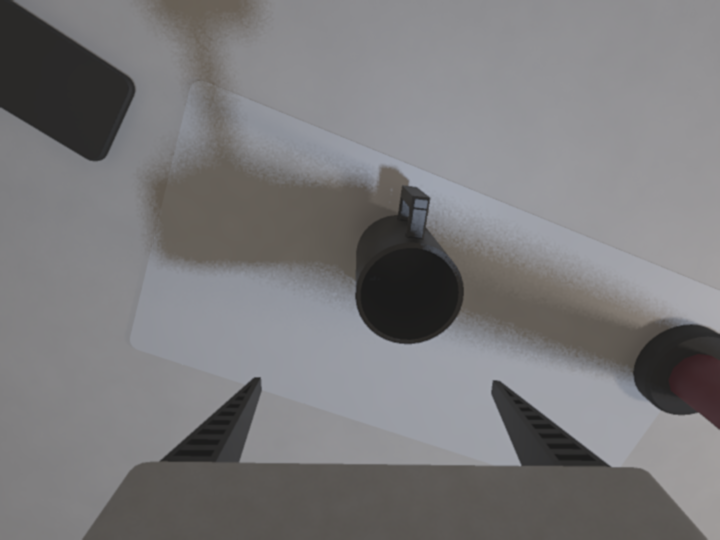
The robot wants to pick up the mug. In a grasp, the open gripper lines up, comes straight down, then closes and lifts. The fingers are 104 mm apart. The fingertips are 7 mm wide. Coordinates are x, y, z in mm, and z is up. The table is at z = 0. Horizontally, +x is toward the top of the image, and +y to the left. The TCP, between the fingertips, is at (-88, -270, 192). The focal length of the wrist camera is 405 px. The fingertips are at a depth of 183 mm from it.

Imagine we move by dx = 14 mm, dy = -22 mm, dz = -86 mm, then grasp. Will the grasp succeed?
No

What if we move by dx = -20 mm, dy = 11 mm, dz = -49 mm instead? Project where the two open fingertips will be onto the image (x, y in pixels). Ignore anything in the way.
(264, 365) and (443, 367)

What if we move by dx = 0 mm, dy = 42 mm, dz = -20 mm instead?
(185, 361) and (394, 364)

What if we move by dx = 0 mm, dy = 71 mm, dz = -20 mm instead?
(127, 361) and (336, 363)

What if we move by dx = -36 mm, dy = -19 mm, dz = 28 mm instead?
(298, 498) and (549, 501)
